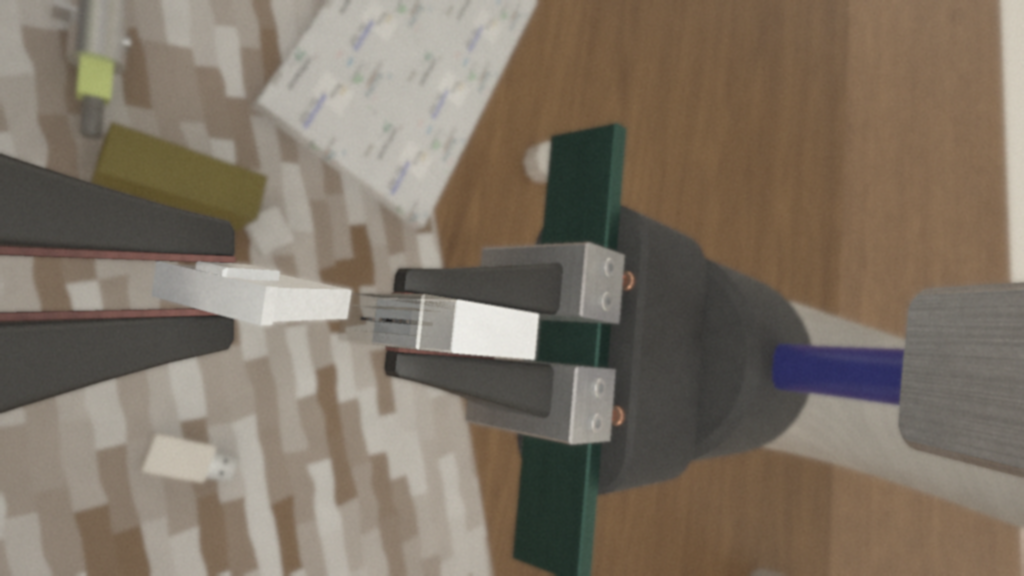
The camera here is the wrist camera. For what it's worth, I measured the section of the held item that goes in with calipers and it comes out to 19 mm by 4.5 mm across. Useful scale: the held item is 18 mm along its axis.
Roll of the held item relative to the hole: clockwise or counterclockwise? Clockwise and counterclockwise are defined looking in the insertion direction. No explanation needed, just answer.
clockwise
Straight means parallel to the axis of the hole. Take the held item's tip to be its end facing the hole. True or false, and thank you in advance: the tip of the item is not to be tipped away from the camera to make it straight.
True
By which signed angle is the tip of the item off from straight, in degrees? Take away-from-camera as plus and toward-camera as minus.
+18°
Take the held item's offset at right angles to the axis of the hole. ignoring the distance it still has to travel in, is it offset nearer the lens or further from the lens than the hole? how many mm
nearer the lens, 4.2 mm
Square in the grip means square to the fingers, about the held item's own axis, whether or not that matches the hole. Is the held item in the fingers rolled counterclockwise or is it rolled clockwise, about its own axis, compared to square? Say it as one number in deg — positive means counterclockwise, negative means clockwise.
-10
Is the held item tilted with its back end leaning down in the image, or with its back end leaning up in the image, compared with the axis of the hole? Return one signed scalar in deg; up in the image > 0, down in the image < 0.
-6
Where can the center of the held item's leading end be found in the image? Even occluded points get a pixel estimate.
(302, 293)
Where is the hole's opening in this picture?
(377, 318)
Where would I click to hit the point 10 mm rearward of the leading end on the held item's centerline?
(254, 292)
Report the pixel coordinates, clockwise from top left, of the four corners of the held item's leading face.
(260, 269), (352, 289), (348, 318), (256, 296)
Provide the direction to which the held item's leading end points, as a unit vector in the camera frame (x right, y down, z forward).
[0.40, 0.01, 0.92]
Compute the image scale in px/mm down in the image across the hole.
5.4
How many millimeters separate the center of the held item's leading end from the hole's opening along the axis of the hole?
18.3 mm
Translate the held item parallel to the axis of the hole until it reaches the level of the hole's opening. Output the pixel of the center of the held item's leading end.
(393, 306)
